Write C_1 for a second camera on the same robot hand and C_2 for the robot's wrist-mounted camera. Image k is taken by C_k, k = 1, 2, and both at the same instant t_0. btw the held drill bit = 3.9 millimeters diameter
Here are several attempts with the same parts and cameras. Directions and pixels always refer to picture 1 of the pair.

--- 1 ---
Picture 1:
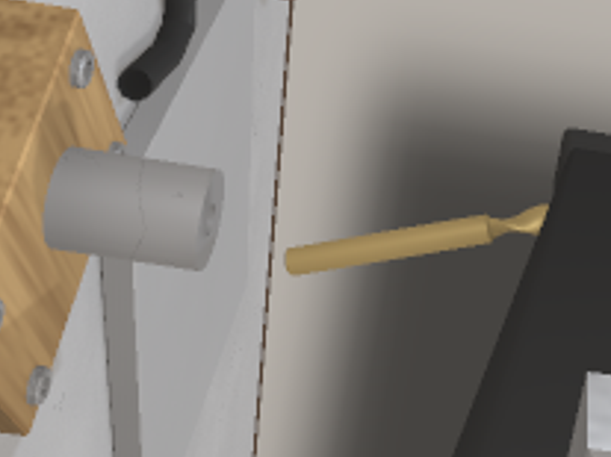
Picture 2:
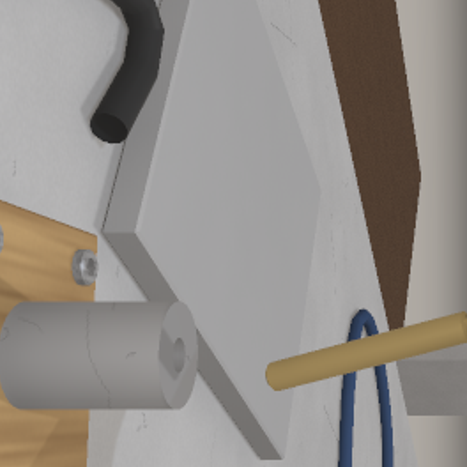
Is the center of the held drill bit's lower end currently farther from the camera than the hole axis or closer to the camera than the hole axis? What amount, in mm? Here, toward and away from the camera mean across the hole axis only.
2.7 mm farther
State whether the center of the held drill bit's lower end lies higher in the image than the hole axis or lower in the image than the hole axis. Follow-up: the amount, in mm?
4.0 mm lower
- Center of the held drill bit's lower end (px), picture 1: x=288, y=262
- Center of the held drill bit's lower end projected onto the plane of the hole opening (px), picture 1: x=208, y=250

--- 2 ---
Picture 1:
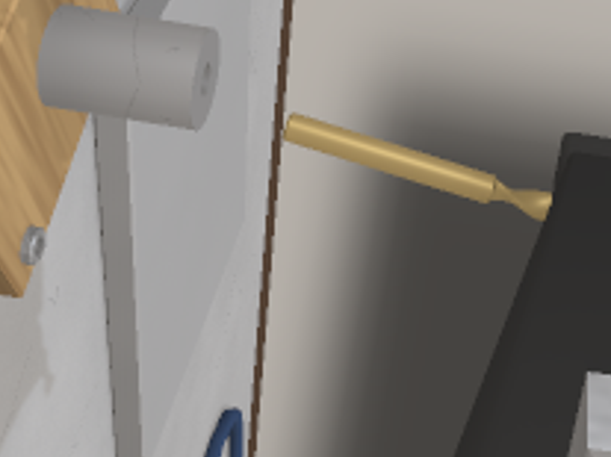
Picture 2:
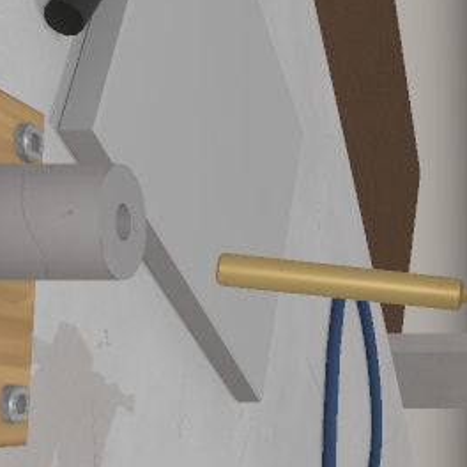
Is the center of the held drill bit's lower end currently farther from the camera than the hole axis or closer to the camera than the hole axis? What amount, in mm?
4.2 mm closer
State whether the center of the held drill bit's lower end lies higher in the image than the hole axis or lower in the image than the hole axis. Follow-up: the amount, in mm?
4.3 mm lower
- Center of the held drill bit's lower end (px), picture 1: x=286, y=125
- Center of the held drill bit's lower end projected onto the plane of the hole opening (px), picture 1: x=192, y=110

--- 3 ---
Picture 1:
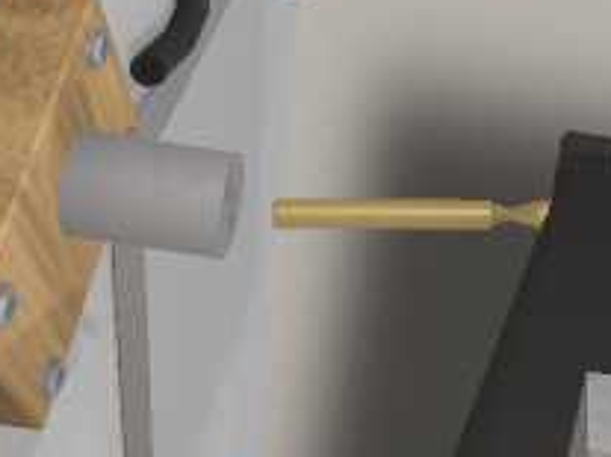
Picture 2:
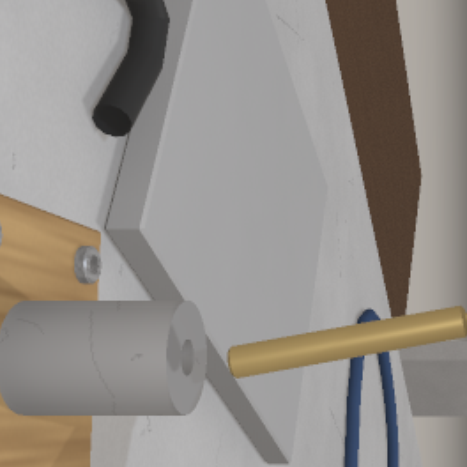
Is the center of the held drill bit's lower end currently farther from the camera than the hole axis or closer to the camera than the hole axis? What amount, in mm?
1.6 mm closer
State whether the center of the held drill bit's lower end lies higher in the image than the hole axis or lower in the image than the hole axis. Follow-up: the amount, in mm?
0.1 mm lower
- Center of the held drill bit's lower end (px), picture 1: x=273, y=213
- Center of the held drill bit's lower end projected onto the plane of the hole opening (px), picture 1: x=228, y=206

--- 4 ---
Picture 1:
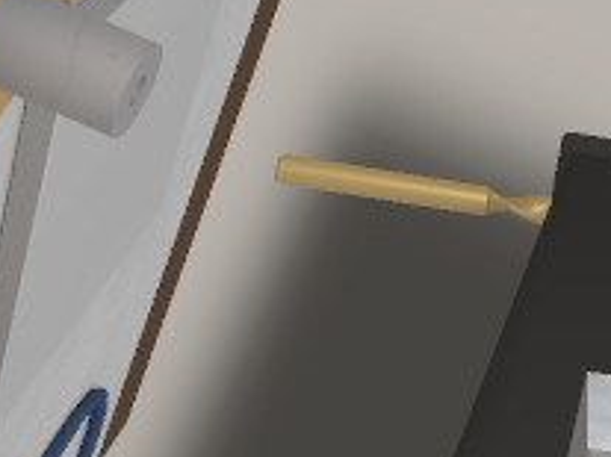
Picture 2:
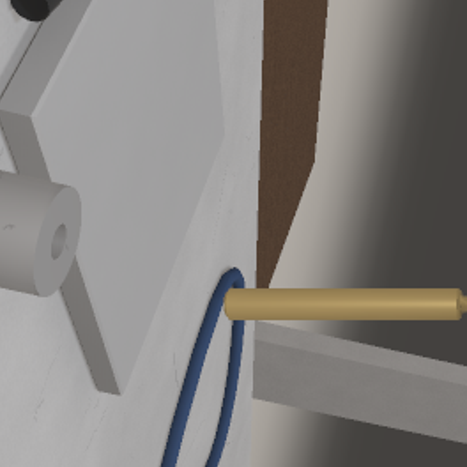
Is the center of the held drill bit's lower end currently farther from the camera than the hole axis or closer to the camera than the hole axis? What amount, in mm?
3.1 mm closer
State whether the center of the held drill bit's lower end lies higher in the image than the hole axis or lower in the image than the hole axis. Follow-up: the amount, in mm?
1.9 mm lower
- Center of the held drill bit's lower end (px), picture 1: x=278, y=168
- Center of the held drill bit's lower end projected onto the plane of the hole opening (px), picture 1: x=125, y=102
